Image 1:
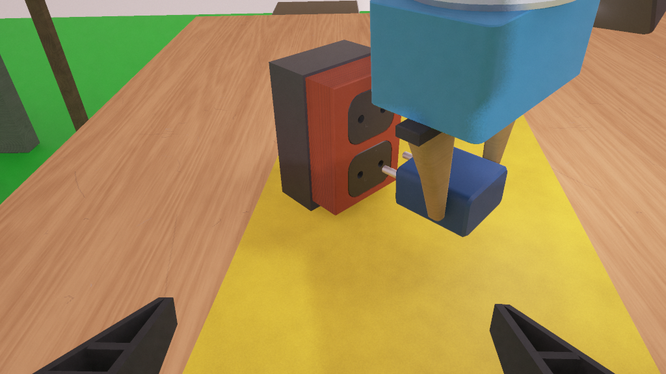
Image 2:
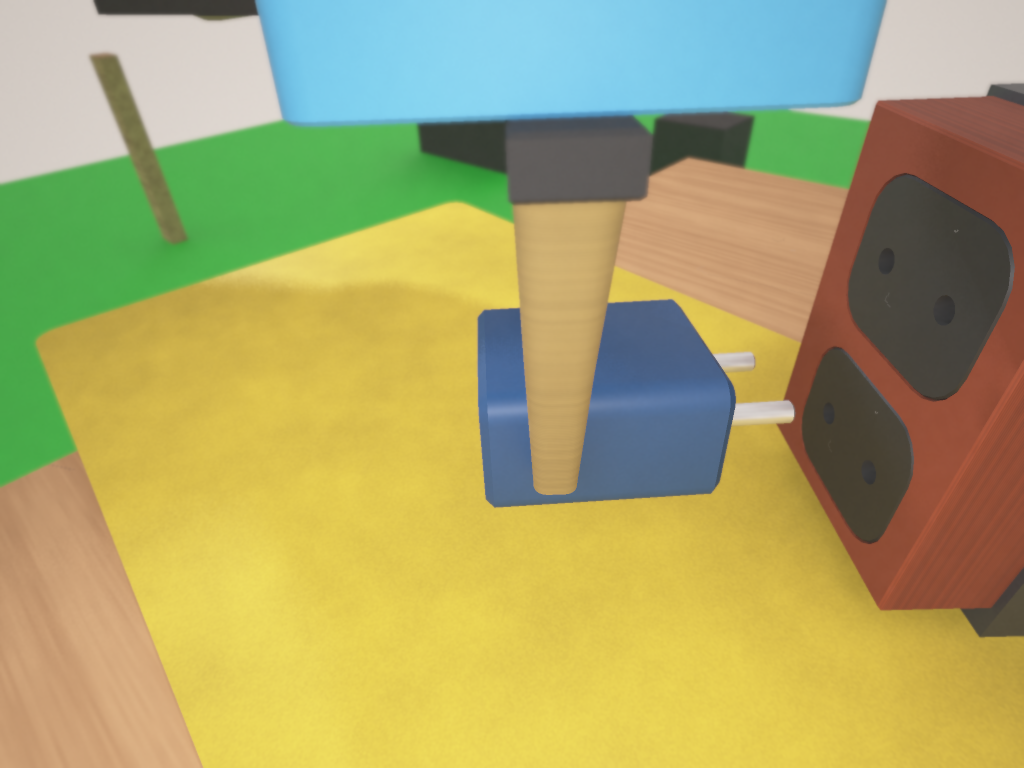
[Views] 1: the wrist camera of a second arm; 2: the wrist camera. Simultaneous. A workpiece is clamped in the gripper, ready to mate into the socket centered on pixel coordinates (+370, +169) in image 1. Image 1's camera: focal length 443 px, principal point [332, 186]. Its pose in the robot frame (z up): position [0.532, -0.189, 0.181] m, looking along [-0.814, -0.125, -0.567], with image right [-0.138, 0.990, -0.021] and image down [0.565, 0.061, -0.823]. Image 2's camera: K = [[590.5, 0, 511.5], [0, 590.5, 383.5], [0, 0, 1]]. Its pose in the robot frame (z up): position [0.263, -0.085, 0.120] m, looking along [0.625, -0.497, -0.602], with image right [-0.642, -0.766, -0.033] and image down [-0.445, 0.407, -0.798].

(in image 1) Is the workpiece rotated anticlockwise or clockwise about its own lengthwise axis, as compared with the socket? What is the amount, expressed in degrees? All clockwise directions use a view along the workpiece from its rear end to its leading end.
anticlockwise, 4°
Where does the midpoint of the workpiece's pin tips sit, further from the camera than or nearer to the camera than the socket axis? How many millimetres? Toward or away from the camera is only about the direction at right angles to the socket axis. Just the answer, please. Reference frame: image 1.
nearer, 10.8 mm
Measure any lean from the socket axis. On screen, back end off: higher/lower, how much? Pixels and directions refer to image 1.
Higher, 2°
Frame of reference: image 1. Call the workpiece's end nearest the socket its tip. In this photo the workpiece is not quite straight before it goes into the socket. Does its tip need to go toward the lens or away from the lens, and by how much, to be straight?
Away from the lens, 2°
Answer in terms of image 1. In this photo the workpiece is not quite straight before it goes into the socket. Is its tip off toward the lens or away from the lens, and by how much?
Toward the lens, 2°
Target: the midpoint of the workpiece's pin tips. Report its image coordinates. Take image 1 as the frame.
[393, 161]
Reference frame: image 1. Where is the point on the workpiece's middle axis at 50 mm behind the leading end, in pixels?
[469, 194]
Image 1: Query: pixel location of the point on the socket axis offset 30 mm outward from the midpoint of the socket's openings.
[407, 188]
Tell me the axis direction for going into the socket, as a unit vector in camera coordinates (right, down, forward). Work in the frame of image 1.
[-0.68, -0.41, 0.61]
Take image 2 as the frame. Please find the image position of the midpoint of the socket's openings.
[847, 441]
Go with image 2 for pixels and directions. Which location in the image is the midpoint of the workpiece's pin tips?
[770, 384]
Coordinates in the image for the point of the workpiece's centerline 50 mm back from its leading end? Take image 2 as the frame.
[530, 399]
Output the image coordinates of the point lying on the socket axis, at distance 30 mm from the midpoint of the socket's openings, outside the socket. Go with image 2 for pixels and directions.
[711, 444]
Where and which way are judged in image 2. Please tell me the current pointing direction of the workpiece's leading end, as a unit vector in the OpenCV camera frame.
[1.00, -0.06, 0.02]
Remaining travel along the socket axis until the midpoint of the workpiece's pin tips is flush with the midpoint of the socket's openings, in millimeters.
19.9 mm
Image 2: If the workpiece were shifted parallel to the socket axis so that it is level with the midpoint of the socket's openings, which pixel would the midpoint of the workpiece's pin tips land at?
[866, 382]
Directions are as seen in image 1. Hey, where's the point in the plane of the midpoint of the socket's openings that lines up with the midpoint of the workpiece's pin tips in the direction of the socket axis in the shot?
[369, 149]
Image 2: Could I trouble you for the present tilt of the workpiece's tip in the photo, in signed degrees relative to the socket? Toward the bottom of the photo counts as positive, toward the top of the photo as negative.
-2°
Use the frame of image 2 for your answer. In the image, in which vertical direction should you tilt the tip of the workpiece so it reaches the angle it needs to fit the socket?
Down
